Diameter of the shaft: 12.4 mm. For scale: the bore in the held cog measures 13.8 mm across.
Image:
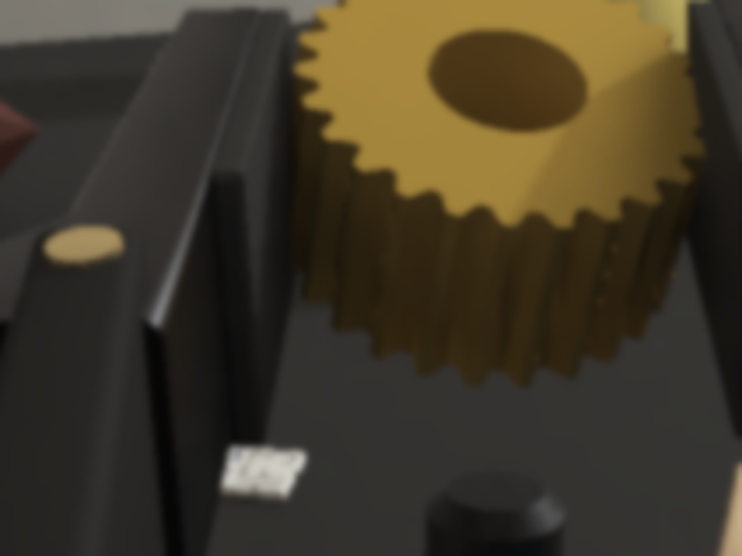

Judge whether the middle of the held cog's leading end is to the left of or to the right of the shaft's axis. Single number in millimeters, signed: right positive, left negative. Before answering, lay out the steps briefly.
Leading end at [475, 236], shaft at [495, 490]
Gap along the axis ≈ 21.3 mm
Pushed straight on, it lands at [468, 460]
Its miss has a component of 28.1 px left
Scale that way ≈ 11.05 px/mm
Offset = 28.1 / 11.05 = 2.5 mm
So: -2.5

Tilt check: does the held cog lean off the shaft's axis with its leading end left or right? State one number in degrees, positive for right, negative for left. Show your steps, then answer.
Leading end at [475, 236]
10 mm back along its center line: [492, 153]
If it were straight, that would be at [478, 128]
The difference has a component of 14.7 px right
At about 11.32 px/mm, that's 14.7 / 11.32 = 1.3 mm
Its upper end leans asin(1.3 / 10) = 7° that way, so its leading end points left
So: -7

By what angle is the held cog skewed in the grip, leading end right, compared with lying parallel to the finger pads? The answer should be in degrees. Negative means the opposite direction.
-10

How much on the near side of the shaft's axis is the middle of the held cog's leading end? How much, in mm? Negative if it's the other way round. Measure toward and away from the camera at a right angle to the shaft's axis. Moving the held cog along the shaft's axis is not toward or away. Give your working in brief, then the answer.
Leading end at [475, 236], shaft at [495, 490]
Gap along the axis ≈ 21.3 mm
Pushed straight on, it lands at [468, 460]
Its miss has a component of 28.6 px to the far side
Scale that way ≈ 4.44 px/mm
Offset = 28.6 / 4.44 = 6.4 mm
So: -6.4

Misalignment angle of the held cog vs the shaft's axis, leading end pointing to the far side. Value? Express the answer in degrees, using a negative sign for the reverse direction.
28

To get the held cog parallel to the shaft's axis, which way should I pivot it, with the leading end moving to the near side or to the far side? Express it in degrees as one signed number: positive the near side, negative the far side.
28

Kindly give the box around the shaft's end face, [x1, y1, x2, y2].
[447, 470, 544, 510]

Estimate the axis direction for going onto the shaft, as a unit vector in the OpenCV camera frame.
[-0.03, 0.99, 0.16]

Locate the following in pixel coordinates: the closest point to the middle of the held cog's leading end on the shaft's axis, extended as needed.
[503, 257]

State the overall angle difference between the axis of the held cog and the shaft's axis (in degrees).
29
